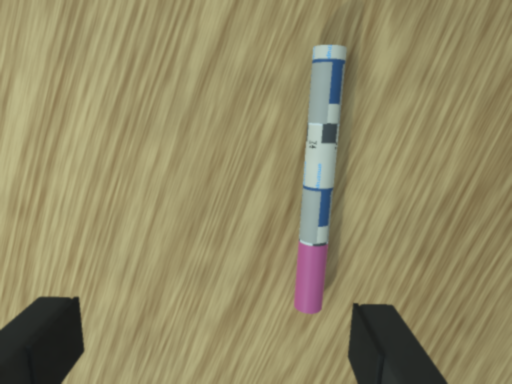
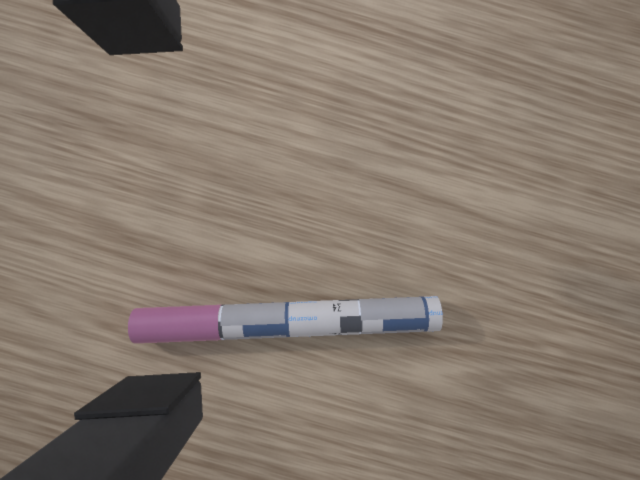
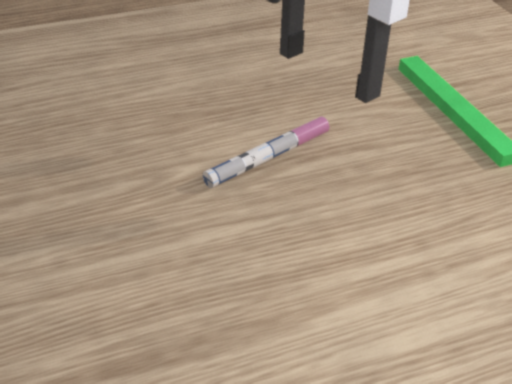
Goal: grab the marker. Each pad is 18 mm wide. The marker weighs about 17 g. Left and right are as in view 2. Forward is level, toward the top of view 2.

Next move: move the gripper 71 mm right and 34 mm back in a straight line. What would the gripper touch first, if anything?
Nothing
